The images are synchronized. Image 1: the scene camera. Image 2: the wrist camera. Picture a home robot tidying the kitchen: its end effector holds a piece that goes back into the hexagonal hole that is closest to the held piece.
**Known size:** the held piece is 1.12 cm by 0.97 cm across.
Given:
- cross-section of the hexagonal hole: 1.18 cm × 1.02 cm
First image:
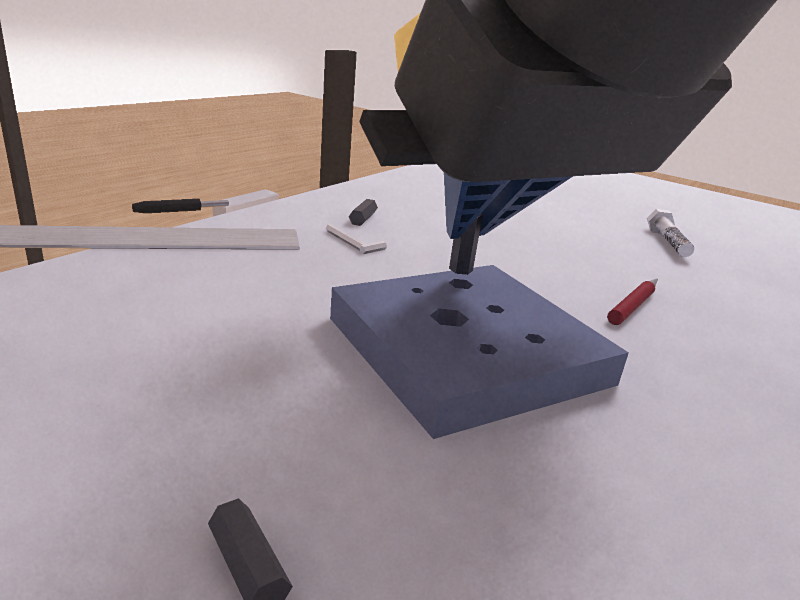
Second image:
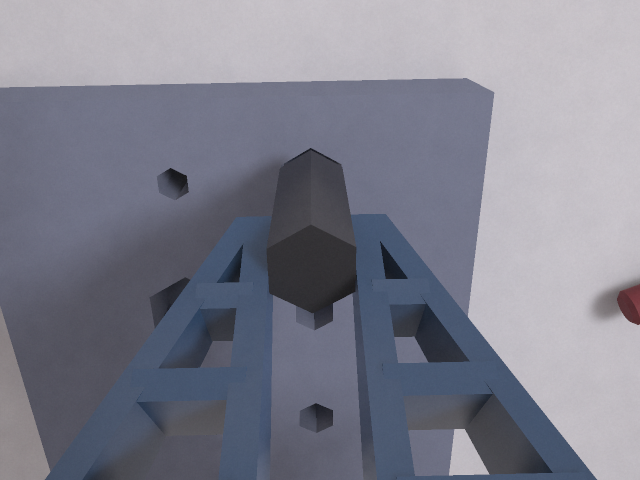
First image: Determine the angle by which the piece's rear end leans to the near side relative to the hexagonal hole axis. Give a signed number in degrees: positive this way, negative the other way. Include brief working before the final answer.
If it were straight, the piece would be seen about 67° from end-on
It's seen about 66° from end-on
Its rear end leans 67 - 66 = 1° to the near side, so its tip points to the far side
Answer: +1

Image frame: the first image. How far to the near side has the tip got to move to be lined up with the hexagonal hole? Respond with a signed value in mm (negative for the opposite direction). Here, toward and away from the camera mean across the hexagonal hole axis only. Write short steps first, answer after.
The first image: tip at [460, 269], hexagonal hole at [460, 283]
The second image: tip at [311, 184], hexagonal hole at [311, 181]
Let g be the gap along the axis, d the offset away from the first image's camera, and s the offset to the right in the first image
s ≈ -1.1 mm
In the first image it looks 6.4 mm out along the axis: 0.91 g + 0.41 d = 6.4
In the second image it looks 0.5 mm out along the axis: 0.32 g - 0.74 d + 0.58 s = 0.5
Solving: g = 6.5 mm, d = 1.3 mm
Answer: +1.3

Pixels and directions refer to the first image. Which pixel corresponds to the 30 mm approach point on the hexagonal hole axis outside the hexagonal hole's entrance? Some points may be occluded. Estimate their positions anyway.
[470, 222]

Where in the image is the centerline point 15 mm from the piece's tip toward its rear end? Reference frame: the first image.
[465, 239]

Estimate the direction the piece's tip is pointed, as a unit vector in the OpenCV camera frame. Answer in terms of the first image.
[-0.09, 0.88, 0.46]

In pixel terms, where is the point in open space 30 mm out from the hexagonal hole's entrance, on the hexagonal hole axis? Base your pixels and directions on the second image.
[313, 263]

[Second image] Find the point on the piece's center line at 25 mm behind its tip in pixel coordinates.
[311, 259]

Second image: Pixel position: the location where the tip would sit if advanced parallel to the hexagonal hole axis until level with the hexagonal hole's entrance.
[311, 171]

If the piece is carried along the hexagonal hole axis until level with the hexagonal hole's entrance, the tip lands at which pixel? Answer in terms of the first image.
[458, 282]
